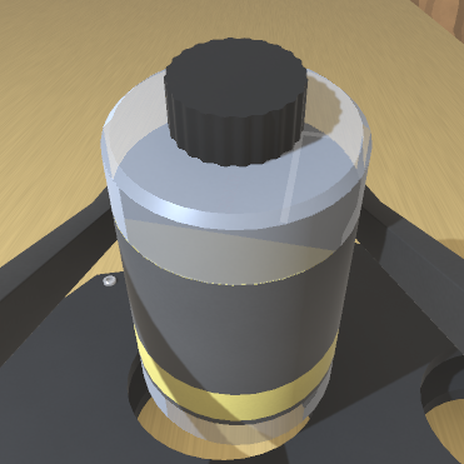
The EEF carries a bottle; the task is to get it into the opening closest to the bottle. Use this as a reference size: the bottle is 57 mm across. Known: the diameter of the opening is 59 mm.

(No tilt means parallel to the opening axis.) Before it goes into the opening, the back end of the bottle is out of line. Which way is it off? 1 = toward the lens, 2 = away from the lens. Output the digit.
1
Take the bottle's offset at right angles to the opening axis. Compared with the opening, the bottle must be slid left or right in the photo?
Left
